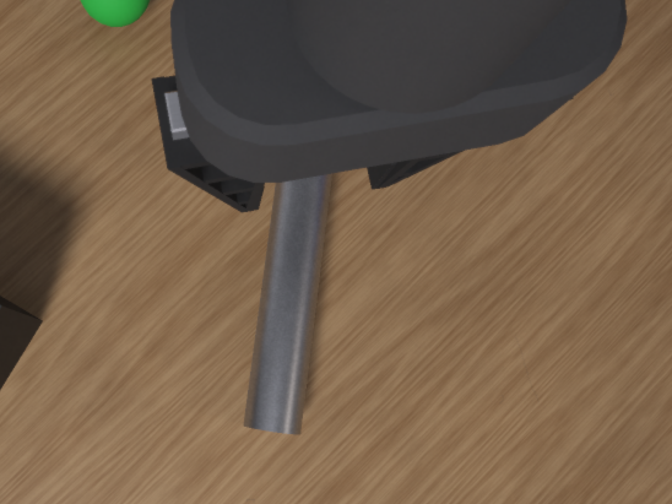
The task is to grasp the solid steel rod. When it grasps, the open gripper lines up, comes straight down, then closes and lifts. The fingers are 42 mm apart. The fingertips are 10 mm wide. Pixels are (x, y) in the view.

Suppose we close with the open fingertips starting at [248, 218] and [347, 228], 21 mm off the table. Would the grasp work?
No.
